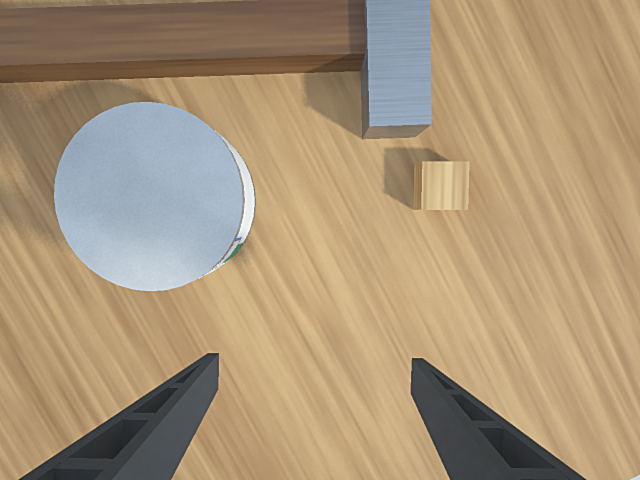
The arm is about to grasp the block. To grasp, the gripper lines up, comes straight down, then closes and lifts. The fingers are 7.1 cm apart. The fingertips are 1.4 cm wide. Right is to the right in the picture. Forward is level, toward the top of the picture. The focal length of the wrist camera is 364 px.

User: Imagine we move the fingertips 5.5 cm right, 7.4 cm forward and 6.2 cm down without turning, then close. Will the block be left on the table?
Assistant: No

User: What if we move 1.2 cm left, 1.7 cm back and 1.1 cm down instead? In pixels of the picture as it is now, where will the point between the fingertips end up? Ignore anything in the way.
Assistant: (285, 402)

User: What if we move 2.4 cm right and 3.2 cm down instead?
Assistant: (368, 342)
